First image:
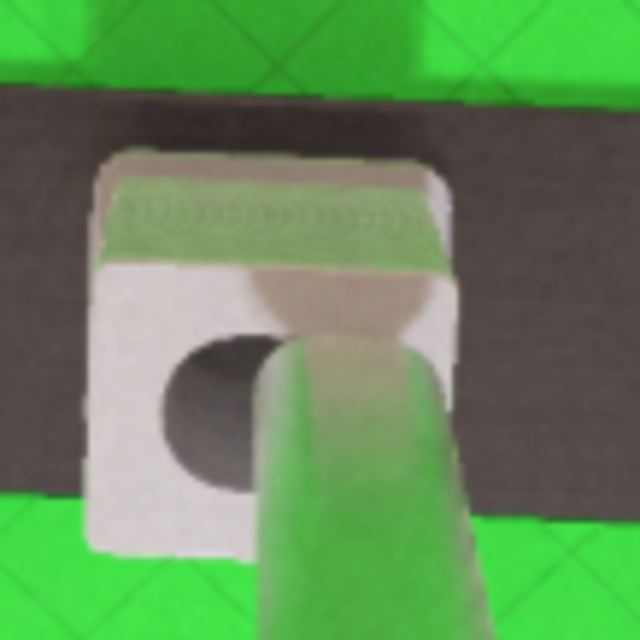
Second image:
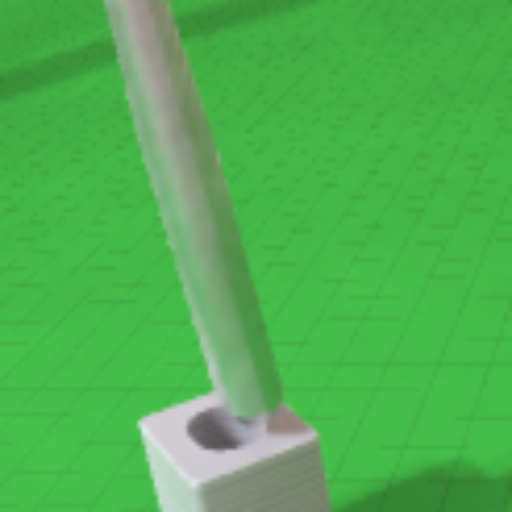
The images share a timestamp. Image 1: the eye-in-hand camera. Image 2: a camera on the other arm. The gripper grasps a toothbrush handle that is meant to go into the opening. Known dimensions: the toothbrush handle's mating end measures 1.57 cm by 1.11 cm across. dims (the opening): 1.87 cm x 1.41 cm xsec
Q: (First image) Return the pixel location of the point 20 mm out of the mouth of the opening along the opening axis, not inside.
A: (270, 488)

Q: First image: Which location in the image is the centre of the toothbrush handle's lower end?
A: (347, 383)

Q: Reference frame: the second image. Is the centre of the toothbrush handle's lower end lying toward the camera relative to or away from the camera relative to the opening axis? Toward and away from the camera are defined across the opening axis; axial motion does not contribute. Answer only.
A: Toward

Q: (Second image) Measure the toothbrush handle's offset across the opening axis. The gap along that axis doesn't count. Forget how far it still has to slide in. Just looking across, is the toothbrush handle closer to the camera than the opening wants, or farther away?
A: closer

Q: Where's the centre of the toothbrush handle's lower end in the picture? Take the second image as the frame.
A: (255, 413)

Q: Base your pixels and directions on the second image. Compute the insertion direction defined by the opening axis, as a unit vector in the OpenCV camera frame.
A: [0.12, 0.87, 0.49]

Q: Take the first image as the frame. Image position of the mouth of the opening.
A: (268, 415)

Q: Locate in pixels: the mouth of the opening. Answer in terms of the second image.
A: (226, 426)

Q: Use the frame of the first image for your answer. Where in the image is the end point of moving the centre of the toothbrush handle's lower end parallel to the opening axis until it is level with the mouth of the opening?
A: (345, 370)

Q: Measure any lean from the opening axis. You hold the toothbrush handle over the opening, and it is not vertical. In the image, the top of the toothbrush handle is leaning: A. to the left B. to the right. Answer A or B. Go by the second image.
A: A

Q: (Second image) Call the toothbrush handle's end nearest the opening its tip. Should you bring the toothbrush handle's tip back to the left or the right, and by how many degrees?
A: The left, 4°

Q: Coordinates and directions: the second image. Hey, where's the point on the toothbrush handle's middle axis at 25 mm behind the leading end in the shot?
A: (222, 298)

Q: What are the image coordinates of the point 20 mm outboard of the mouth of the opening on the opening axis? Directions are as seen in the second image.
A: (206, 335)

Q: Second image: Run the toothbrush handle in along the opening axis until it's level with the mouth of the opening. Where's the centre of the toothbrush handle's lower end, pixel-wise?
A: (259, 431)

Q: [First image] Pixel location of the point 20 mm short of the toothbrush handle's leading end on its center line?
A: (356, 472)

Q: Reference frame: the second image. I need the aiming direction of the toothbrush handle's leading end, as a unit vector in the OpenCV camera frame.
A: [0.18, 0.84, 0.52]

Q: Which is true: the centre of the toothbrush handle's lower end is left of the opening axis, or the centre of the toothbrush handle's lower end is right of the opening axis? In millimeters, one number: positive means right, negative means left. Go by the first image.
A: 6.8

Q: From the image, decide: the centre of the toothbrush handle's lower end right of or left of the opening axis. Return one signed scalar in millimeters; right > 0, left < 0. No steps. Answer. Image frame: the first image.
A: 6.8
